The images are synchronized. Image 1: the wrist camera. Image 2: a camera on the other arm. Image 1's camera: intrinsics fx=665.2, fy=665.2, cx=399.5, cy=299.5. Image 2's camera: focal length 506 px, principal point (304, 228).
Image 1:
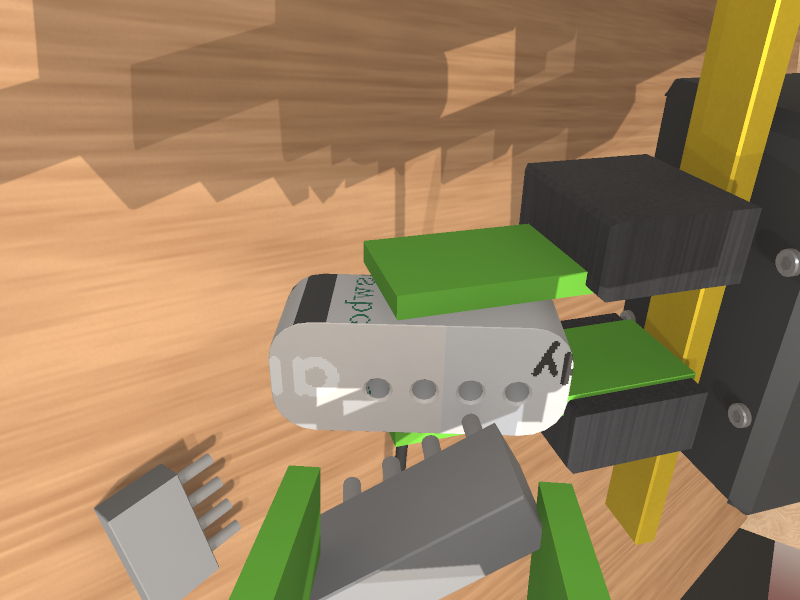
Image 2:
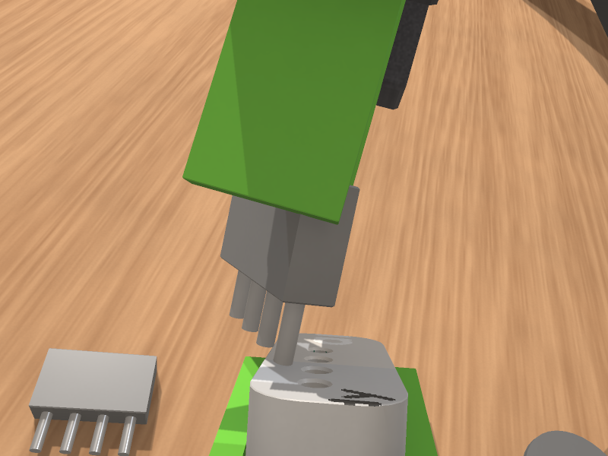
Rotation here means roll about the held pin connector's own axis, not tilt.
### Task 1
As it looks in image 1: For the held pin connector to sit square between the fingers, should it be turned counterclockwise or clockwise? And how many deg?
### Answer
clockwise, 31 degrees
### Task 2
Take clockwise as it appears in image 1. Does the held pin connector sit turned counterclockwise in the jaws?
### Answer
yes
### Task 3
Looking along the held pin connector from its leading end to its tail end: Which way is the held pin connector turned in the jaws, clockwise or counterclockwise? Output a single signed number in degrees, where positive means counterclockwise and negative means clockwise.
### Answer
-31
